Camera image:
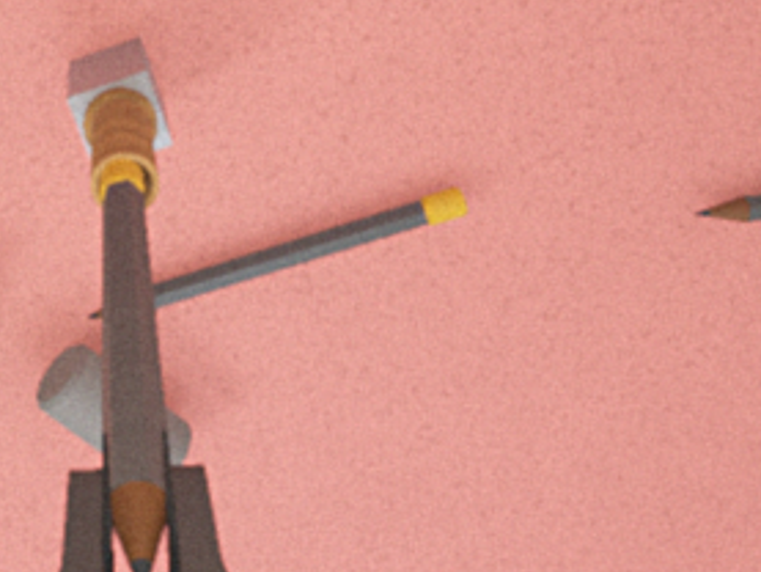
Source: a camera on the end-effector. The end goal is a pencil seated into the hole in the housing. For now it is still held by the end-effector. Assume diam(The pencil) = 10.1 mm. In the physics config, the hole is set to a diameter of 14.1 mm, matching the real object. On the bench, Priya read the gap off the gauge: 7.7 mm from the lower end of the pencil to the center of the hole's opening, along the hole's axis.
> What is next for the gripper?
Swing the pencil's rear end 2.2° away from the camera, pivoting on its leading end. Shift the pencil 6.2 mm away from the camera. Then slide it straight in.
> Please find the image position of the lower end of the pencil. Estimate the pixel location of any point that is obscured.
(121, 176)
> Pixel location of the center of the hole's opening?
(125, 185)
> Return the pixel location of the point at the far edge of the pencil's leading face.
(122, 191)
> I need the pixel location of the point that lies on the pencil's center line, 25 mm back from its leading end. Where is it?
(123, 220)
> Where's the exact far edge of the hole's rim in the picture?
(127, 210)
